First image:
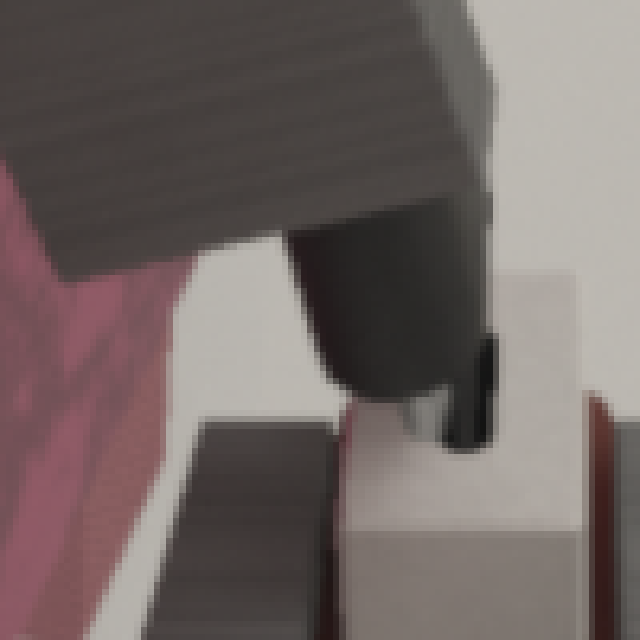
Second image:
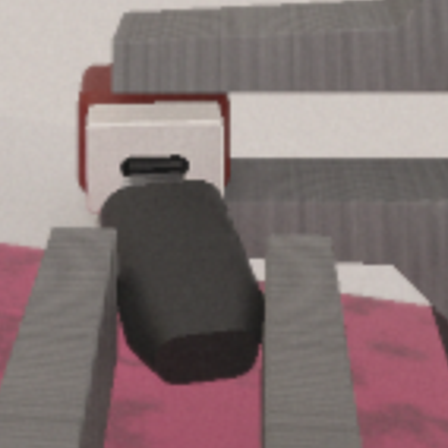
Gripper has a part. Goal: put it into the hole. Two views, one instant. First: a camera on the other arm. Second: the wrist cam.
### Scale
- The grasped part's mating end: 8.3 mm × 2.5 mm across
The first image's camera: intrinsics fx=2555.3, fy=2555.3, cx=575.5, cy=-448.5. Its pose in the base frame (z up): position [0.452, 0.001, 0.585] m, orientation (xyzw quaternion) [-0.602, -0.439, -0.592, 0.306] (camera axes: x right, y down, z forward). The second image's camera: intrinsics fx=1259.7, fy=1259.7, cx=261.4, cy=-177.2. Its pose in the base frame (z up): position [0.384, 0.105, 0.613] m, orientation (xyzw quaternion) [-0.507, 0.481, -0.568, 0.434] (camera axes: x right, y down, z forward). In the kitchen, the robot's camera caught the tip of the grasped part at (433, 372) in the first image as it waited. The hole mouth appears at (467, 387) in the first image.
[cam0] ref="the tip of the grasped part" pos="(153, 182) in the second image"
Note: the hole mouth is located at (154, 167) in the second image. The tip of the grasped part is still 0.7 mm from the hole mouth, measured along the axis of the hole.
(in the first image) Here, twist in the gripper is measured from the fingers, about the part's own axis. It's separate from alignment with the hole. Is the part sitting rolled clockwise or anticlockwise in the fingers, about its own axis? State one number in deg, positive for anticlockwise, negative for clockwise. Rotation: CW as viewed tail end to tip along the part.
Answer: 0
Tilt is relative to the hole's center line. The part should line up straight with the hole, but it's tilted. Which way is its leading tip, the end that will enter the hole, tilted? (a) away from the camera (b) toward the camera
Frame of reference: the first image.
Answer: a
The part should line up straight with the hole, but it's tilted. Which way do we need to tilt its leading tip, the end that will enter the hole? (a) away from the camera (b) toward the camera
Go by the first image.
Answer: b
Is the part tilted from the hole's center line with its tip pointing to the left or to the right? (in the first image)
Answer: right
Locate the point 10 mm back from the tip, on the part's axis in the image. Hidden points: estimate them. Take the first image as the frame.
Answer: (397, 233)
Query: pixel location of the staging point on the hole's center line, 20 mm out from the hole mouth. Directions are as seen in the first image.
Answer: (459, 51)
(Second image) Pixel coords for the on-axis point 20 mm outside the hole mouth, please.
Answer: (156, 231)
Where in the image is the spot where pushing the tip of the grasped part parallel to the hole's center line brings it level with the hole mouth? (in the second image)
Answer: (153, 180)
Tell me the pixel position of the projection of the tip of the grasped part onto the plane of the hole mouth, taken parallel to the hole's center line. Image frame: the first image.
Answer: (433, 383)
